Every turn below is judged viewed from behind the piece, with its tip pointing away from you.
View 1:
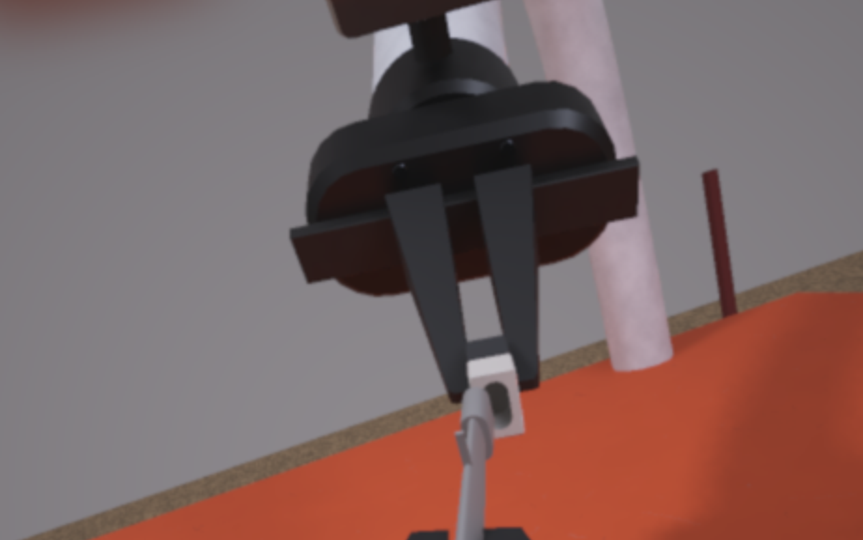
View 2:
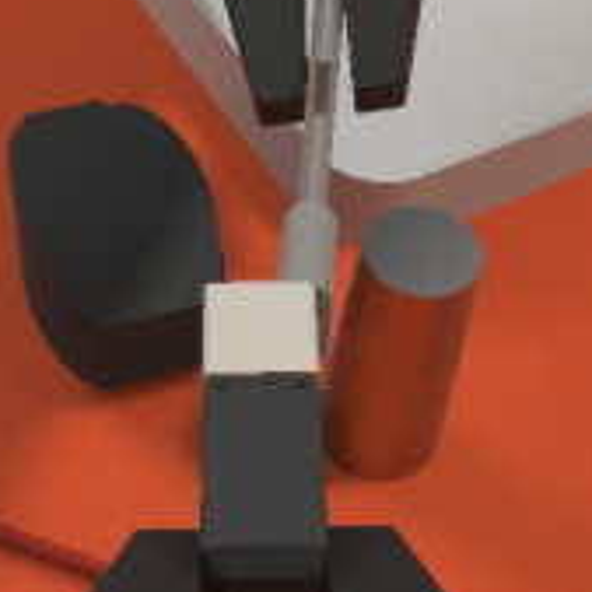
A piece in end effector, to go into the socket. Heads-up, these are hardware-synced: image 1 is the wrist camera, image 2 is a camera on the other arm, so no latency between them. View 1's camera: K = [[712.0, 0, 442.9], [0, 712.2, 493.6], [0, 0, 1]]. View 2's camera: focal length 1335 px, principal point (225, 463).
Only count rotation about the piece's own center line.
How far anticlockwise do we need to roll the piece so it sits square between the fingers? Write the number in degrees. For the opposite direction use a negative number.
-11
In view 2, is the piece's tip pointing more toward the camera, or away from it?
Toward
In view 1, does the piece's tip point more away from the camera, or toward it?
Away
